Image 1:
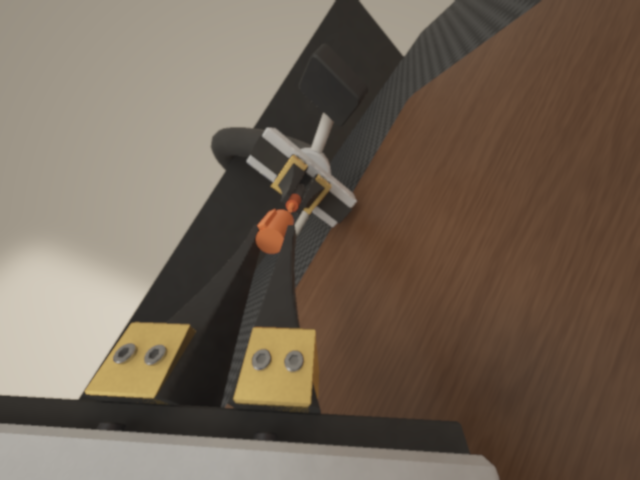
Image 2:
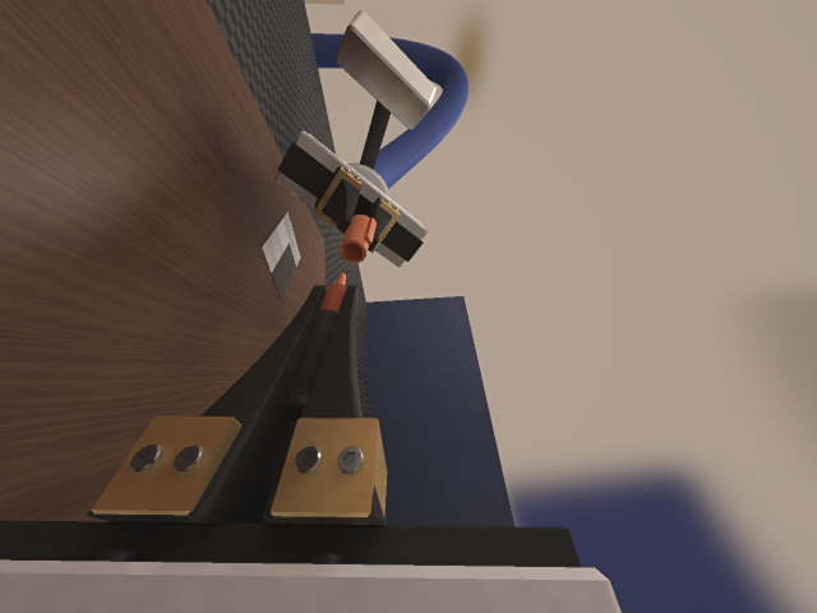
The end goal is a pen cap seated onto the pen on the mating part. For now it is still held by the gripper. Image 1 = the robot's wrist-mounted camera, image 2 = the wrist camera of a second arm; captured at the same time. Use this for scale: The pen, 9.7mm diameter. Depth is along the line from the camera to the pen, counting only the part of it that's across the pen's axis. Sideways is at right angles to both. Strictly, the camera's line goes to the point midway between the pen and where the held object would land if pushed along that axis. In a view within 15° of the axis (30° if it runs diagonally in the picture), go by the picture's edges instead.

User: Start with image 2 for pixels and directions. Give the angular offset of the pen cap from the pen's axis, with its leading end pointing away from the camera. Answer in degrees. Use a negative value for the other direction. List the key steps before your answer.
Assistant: Leading end at (352, 252)
20 mm back along its center line: (359, 232)
If it were straight, that would be at (358, 232)
The difference has a component of 0.3 px farther from the camera
At about 1.57 px/mm, that's 0.3 / 1.57 = 0.2 mm
Its tail end leans asin(0.2 / 20) = 1° that way, so its leading end points closer to the camera
Final answer: -1
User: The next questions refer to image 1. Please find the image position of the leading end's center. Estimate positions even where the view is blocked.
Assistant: (282, 220)
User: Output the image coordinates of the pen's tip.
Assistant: (289, 210)
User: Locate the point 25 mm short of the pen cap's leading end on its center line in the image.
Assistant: (271, 238)
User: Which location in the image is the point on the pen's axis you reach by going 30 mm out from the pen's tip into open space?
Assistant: (282, 226)
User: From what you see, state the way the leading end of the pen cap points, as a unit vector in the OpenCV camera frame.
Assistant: [0.06, -0.43, 0.90]
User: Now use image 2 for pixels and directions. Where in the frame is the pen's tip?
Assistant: (342, 275)
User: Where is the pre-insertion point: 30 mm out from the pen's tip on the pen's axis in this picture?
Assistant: (352, 240)
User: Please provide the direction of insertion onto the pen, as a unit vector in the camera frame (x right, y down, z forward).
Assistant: [-0.01, 0.70, -0.72]
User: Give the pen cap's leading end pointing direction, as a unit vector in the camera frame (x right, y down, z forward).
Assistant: [-0.03, 0.68, -0.73]
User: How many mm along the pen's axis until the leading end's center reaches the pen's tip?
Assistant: 20.1 mm
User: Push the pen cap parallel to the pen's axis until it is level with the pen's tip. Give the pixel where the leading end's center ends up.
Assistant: (345, 277)
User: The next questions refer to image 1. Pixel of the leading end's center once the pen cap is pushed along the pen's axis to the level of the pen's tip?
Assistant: (287, 210)
